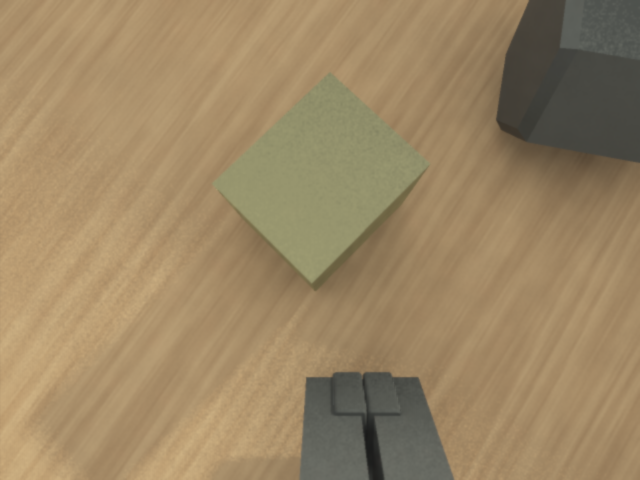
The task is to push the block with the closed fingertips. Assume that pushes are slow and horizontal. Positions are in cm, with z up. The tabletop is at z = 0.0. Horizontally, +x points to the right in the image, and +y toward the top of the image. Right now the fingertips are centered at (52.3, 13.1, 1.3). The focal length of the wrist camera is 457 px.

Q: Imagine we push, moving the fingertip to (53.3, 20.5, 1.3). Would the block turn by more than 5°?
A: Yes

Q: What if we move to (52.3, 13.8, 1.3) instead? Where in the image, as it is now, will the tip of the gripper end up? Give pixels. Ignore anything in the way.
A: (361, 377)
